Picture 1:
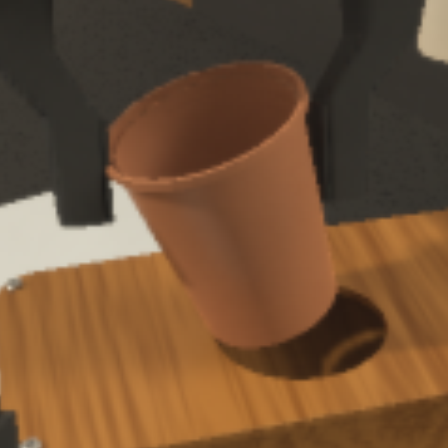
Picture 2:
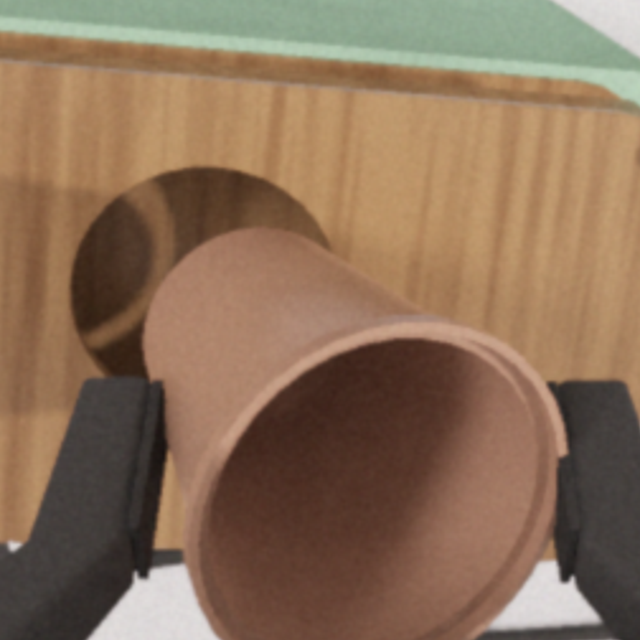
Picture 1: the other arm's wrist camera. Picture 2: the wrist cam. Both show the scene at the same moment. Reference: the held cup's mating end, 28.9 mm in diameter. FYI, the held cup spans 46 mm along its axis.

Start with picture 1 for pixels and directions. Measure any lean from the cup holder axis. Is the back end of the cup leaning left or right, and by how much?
Left, 14.9°
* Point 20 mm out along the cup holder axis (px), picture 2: (204, 358)
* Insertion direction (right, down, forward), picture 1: [-0.03, 0.81, 0.59]
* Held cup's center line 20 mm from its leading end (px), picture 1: (242, 226)
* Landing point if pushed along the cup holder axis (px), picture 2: (249, 309)
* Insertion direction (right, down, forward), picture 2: [-0.09, -0.29, 0.95]
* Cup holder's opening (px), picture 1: (301, 327)
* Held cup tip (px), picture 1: (270, 300)
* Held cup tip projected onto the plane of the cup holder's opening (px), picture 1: (272, 327)
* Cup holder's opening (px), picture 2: (205, 294)
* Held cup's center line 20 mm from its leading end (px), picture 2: (300, 396)
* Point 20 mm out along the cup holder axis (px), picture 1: (299, 247)
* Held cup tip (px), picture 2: (250, 330)

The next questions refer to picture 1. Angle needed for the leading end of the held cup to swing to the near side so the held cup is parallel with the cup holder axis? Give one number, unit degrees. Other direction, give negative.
5.1

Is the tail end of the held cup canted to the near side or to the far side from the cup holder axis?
Near side
